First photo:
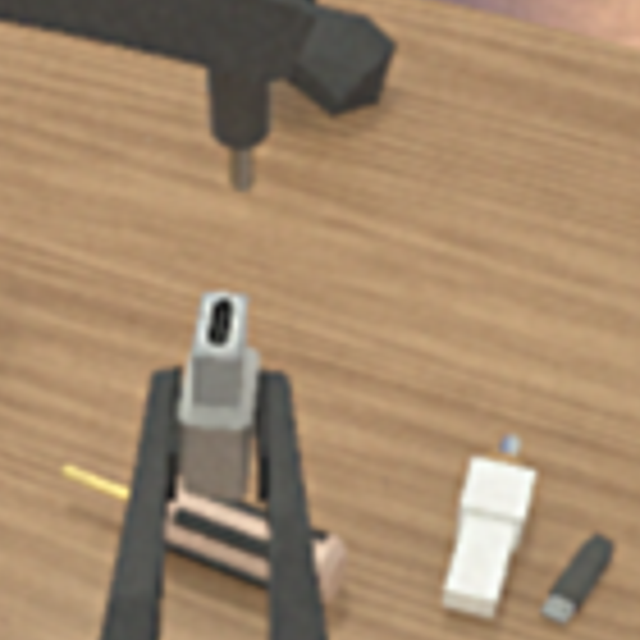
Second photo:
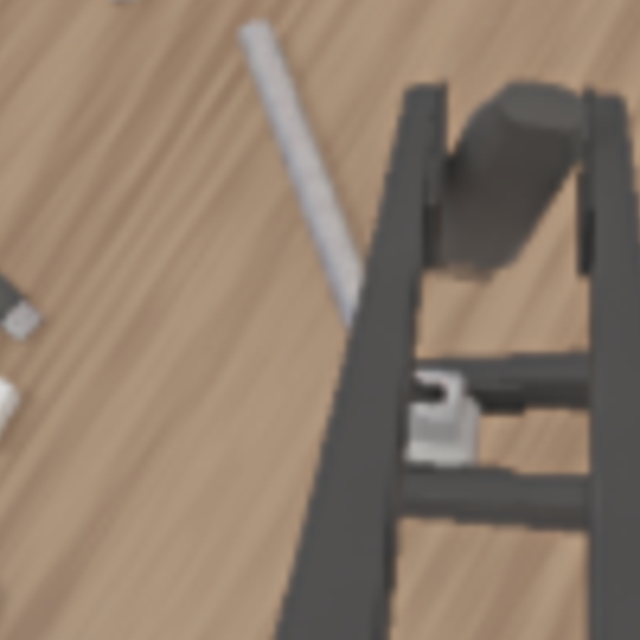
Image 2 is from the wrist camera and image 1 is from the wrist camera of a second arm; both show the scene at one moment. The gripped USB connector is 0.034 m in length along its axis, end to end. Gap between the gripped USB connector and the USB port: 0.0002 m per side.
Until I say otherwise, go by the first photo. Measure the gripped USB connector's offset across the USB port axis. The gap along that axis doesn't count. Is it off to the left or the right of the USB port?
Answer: right

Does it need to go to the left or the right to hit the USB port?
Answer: left

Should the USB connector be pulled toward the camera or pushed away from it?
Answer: pushed

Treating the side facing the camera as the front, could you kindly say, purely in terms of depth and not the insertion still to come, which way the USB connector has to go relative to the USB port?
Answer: Toward the back

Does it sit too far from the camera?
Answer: No.

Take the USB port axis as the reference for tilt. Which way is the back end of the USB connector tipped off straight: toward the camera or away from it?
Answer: The back end is tipped toward the camera.

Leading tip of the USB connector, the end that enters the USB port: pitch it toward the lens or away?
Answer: Toward the lens

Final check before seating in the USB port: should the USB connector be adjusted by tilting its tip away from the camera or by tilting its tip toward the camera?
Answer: It should be adjusted by tilting its tip 15° toward the camera.
